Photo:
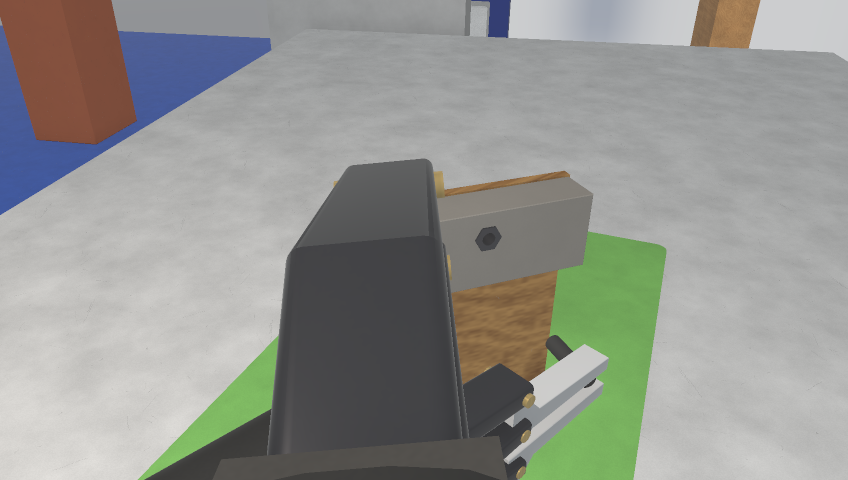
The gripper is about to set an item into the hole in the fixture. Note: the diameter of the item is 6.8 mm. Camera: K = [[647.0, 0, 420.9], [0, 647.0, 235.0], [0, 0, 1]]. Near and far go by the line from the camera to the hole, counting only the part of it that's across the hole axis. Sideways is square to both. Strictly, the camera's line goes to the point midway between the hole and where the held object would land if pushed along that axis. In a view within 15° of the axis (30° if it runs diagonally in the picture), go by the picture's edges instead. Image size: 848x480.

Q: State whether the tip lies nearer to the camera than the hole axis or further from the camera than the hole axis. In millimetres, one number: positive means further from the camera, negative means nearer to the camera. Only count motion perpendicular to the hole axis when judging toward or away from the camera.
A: +0.8
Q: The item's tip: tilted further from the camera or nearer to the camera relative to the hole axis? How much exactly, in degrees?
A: further, 3°
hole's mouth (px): x=488, y=239
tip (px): x=552, y=342
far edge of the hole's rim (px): x=492, y=243
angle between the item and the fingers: 67°
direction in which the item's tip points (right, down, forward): [-0.34, -0.41, 0.85]
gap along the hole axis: 74.8 mm
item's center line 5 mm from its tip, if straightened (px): x=559, y=349
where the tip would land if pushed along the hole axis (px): x=474, y=254
